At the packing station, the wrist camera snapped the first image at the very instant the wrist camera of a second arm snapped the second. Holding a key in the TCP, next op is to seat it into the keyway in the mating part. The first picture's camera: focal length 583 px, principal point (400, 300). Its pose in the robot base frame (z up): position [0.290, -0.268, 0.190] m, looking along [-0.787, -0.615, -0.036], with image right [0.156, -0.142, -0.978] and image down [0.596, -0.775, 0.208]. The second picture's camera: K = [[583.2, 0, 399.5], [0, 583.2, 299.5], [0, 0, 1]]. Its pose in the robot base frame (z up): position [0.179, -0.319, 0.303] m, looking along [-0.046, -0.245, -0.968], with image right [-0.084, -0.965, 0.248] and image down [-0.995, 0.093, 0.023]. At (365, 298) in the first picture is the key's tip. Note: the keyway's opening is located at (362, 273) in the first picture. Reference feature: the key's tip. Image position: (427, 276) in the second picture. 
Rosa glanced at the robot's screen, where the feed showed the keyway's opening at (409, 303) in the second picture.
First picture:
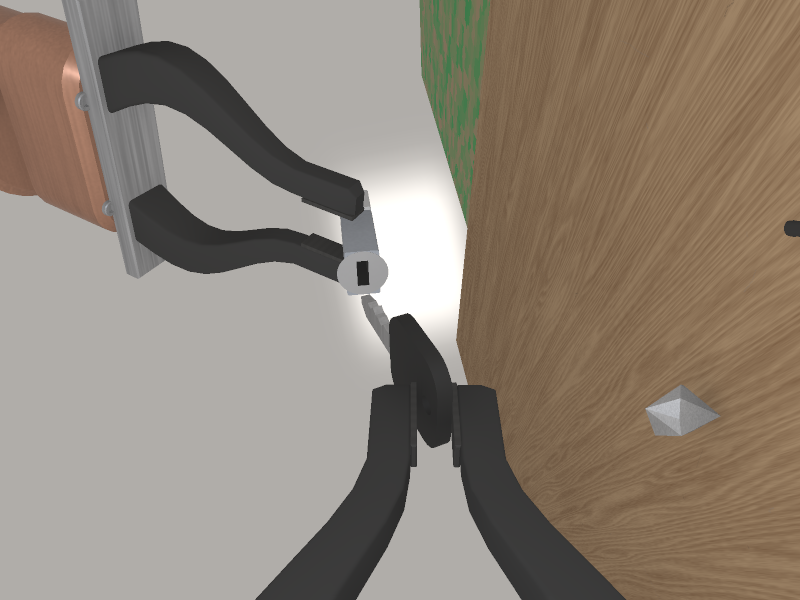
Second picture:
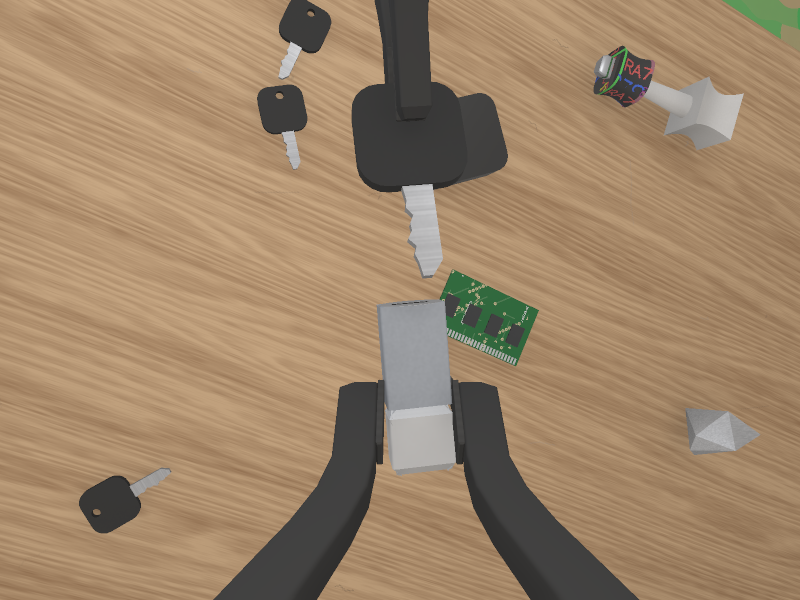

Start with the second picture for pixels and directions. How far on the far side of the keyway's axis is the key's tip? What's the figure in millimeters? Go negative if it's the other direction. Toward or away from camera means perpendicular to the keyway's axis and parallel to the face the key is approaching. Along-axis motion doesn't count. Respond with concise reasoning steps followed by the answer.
The second picture: tip at (427, 276), keyway at (409, 303)
The first picture: tip at (365, 298), keyway at (362, 273)
Let g be the gap along the axis, d the offset away from the second picture's camera, and s the offset to the right in the second picture
s ≈ 3.9 mm
In the second picture it looks 4.9 mm out along the axis: 1.0 g + 0.08 d = 4.9
In the first picture it looks -0.2 mm across the axis (right is positive): 0.98 d - 0.21 s = -0.2
Solving: g = 4.8 mm, d = 0.6 mm
Final answer: 0.6

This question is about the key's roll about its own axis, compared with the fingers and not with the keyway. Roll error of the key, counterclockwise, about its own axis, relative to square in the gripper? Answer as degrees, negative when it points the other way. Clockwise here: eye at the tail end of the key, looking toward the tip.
0

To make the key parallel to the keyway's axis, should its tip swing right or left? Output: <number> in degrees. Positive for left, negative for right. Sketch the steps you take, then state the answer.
Tip at (427, 276)
30 mm back along its center line: (409, 137)
If it were straight, that would be at (416, 122)
The difference has a component of 8.2 px left
At about 4.99 px/mm, that's 8.2 / 4.99 = 1.6 mm
Its tail end leans asin(1.6 / 30) = 3° that way, so its tip points right
Final answer: 3

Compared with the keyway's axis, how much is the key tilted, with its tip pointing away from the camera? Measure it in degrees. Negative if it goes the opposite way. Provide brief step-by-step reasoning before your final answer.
If it were straight, the key would be seen about 88° from end-on
It's seen about 104° from end-on
Its tail end leans 104 - 88 = 16° away from the camera, so its tip points towards the camera
Final answer: -16

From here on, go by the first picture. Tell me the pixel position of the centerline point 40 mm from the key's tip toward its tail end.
(440, 412)

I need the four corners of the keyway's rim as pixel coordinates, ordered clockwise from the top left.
(356, 261), (368, 260), (369, 284), (357, 285)

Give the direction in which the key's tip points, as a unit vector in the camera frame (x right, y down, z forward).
[-0.40, -0.54, 0.74]

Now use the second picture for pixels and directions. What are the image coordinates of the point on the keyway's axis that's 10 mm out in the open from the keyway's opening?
(406, 252)

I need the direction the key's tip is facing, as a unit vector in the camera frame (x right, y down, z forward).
[0.12, 0.97, -0.20]

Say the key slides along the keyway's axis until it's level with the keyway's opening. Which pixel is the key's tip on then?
(429, 301)

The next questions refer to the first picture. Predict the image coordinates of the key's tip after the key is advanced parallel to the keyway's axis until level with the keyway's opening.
(363, 286)

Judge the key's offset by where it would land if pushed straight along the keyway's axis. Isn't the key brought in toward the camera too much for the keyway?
No

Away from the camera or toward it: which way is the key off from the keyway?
away
